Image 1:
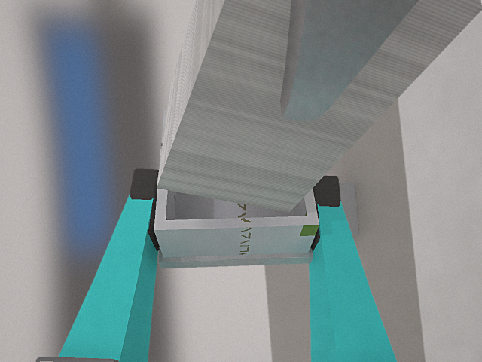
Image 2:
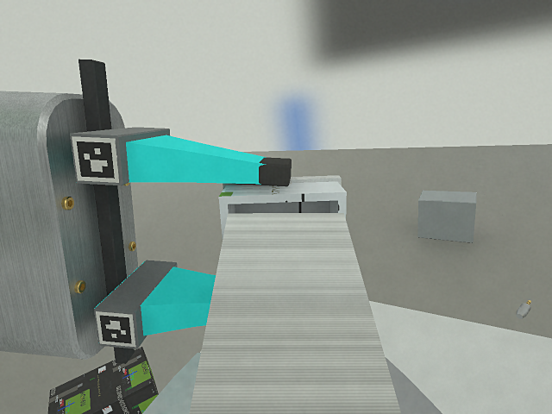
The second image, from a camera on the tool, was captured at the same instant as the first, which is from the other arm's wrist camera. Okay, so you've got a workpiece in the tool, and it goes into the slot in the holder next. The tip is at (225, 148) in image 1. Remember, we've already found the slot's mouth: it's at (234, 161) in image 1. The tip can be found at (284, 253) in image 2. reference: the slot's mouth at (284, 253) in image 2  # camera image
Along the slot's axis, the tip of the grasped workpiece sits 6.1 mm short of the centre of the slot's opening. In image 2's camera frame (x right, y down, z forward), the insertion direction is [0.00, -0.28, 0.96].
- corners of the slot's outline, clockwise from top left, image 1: (172, 115), (290, 113), (307, 216), (165, 220)
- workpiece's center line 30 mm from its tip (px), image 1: (267, 72)
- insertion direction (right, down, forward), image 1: [-0.02, 0.56, 0.83]
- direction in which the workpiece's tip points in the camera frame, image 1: [-0.35, 0.53, 0.77]
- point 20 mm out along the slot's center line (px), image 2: (285, 279)
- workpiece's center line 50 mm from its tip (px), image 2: (290, 404)
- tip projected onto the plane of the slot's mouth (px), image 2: (284, 247)
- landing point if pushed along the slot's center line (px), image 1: (226, 161)
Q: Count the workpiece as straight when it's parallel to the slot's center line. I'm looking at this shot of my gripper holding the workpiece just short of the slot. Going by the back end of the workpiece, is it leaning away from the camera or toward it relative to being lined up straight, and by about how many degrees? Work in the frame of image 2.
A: Away from the camera, 19°
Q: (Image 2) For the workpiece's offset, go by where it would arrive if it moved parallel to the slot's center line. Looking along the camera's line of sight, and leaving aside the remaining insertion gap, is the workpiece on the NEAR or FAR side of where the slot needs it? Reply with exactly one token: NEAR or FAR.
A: NEAR
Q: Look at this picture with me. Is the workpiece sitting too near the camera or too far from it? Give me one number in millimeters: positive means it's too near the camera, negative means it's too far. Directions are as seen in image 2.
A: +3 mm
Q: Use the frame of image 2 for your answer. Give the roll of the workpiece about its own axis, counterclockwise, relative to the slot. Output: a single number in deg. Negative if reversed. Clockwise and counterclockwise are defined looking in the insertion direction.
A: -2
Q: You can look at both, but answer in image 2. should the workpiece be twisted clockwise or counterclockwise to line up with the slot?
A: counterclockwise
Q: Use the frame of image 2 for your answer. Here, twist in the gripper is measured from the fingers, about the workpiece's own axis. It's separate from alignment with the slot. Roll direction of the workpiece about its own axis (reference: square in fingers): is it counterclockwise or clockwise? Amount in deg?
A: 0°
